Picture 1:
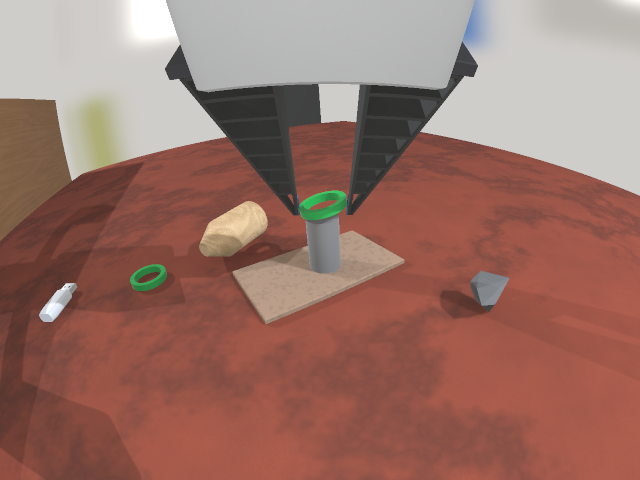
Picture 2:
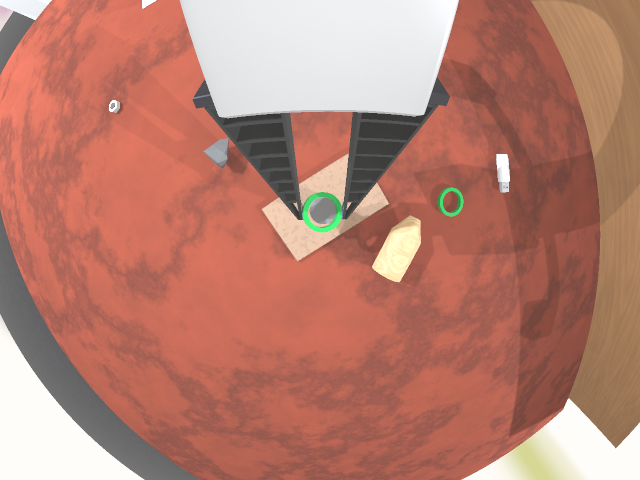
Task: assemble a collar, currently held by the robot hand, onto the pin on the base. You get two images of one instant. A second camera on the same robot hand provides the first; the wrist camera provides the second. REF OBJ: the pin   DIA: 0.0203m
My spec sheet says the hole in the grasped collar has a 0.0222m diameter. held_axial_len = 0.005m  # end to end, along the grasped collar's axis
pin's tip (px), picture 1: (322, 217)
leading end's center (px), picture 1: (324, 208)
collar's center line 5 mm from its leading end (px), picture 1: (321, 201)
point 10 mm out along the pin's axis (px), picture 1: (320, 201)
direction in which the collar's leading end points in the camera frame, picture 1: [0.27, 0.84, 0.47]
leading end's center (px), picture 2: (321, 211)
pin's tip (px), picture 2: (323, 210)
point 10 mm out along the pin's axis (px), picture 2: (324, 212)
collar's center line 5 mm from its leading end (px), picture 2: (323, 212)
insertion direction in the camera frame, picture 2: [-0.05, -0.23, 0.97]
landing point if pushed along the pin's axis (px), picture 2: (321, 211)
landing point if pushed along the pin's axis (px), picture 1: (324, 216)
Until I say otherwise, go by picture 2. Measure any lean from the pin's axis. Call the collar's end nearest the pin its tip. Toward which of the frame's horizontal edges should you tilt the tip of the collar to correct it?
Toward the top edge
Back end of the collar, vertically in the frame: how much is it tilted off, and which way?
2°, up
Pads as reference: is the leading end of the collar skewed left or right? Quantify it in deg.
Can't tell exactly from this view: somewhere between 39° left and 4° left. I'd look again from closer, or from another side.
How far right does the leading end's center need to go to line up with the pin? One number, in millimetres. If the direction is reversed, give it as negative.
1.6
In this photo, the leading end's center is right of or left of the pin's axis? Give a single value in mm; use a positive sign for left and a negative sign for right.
1.6
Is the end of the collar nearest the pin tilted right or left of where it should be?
left
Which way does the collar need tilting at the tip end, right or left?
Right
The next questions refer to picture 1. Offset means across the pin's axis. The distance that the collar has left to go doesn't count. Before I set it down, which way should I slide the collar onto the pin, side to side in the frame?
Left
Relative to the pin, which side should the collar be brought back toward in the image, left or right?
Left
